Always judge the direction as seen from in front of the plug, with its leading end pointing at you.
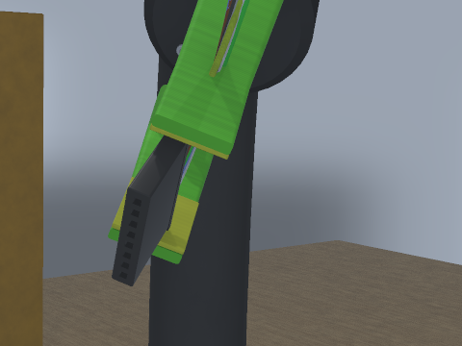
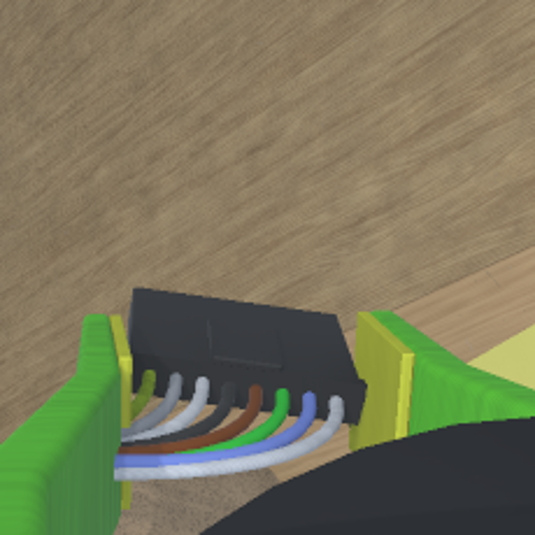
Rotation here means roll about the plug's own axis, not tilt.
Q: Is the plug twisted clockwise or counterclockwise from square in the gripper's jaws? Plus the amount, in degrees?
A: Counterclockwise, 7.2°
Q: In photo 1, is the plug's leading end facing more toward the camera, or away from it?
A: Toward
